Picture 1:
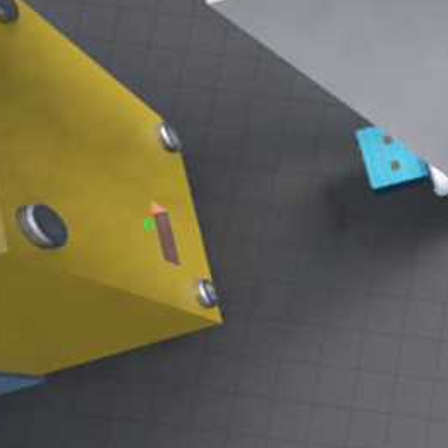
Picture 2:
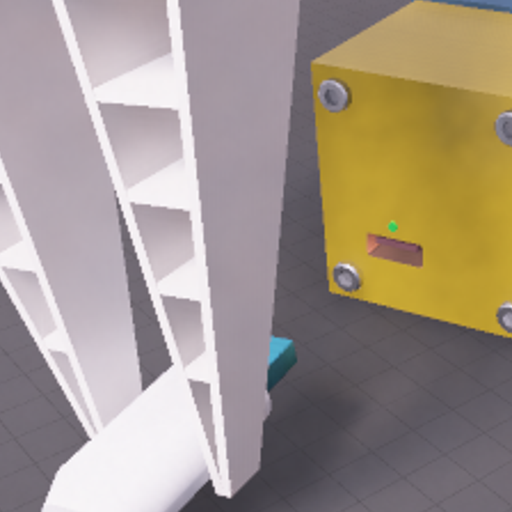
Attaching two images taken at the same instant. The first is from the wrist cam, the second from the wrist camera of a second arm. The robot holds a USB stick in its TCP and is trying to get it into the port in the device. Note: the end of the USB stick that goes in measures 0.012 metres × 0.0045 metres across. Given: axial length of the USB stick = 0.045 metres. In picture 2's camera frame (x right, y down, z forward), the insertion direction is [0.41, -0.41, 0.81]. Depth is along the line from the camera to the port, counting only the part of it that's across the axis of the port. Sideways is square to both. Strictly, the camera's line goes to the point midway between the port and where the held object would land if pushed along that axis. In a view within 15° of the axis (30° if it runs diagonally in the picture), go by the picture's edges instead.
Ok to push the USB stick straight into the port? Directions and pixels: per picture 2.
No. Swing the USB stick's back end 2° up in the image and 2° towards the camera, pivoting on its tip. Turn it 5° clockwise, as seen from its back end. Move the USB stick 3 mm down in the image and 4 mm away from the camera. Then push it straight in.
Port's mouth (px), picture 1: (166, 234)
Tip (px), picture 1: (365, 164)
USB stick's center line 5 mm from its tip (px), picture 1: (389, 158)
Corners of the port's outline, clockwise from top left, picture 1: (150, 200), (167, 211), (181, 267), (164, 260)
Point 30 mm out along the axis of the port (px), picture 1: (308, 195)
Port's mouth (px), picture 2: (394, 250)
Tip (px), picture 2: (266, 345)
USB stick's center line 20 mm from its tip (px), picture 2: (192, 417)
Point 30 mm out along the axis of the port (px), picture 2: (311, 326)
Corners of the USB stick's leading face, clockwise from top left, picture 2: (234, 328), (293, 339), (298, 361), (240, 350)
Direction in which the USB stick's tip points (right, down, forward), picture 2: [0.41, -0.46, 0.79]
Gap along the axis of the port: 44 mm
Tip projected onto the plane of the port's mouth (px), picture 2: (395, 230)
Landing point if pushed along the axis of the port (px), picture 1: (150, 224)

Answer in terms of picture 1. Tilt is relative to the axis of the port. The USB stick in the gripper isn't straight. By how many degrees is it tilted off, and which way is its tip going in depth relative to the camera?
3°, tip toward the camera
